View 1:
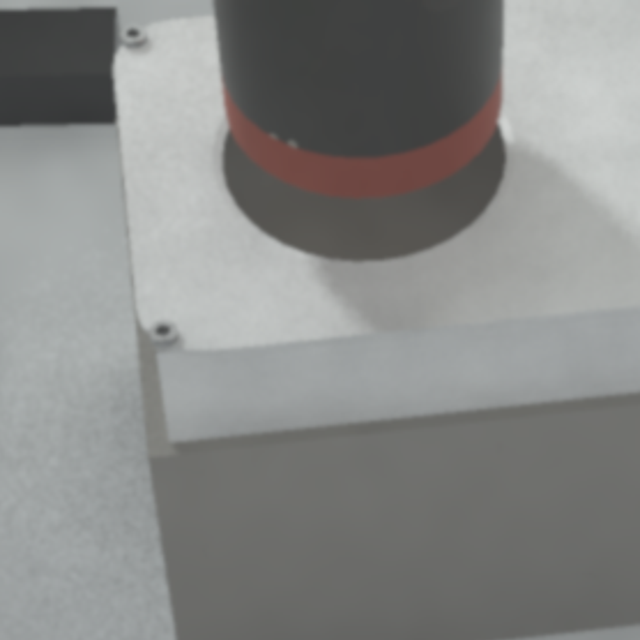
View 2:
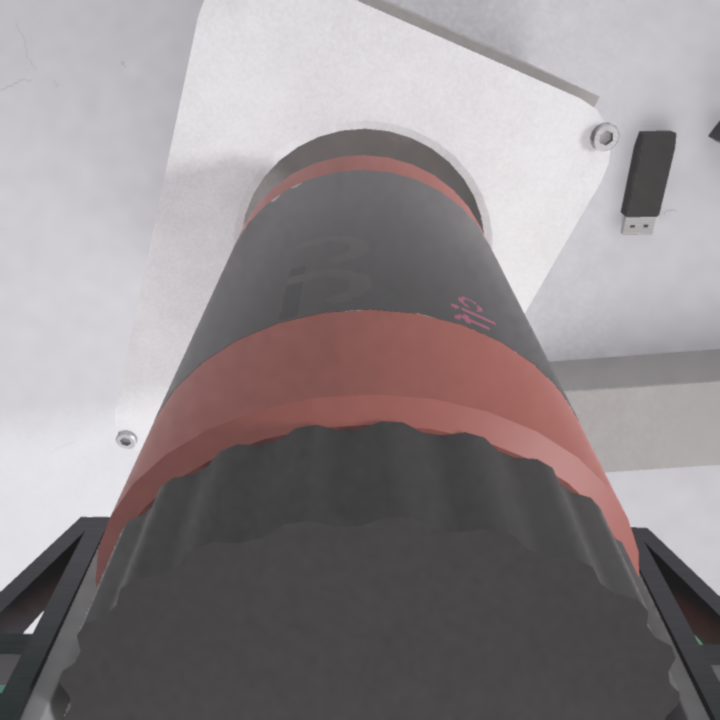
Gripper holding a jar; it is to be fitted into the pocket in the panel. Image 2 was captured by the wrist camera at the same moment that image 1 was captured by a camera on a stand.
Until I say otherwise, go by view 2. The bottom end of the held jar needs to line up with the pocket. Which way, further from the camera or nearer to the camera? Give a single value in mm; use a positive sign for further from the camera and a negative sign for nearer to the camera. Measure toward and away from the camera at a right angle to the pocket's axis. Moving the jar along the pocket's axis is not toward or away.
-0.3
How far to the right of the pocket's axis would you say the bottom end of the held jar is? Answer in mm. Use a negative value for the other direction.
-0.5
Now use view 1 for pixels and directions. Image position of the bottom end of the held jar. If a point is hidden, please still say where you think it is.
(363,101)
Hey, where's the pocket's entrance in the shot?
(364,152)
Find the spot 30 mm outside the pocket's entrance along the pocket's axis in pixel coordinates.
(359,58)
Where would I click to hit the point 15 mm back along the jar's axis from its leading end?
(361,53)
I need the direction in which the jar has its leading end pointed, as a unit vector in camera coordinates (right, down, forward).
[-0.02, 0.57, 0.82]
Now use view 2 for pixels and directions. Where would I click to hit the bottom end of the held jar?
(361,283)
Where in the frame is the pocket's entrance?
(363,257)
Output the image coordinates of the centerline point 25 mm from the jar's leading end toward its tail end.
(362,331)
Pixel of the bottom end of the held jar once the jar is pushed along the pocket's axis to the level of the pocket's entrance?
(361,258)
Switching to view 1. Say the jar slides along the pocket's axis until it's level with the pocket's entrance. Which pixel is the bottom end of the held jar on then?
(366,153)
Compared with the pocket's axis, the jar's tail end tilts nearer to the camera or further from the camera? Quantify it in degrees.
0°
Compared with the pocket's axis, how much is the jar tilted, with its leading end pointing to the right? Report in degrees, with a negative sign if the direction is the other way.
0
